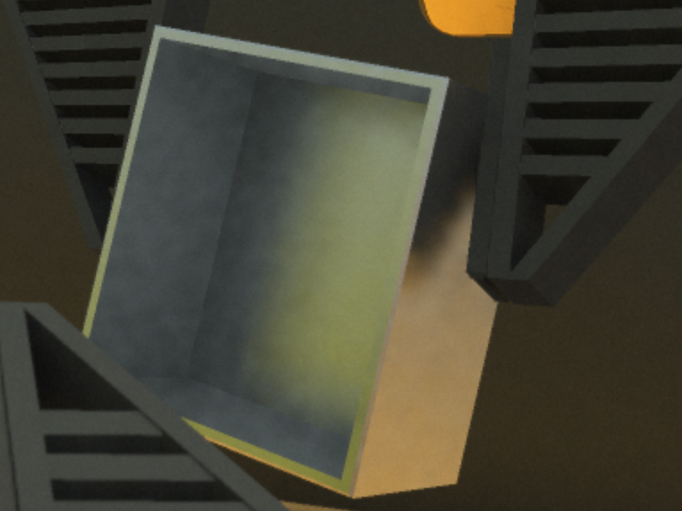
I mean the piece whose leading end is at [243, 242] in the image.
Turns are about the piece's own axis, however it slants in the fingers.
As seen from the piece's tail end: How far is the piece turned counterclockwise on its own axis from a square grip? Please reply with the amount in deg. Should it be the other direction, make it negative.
11
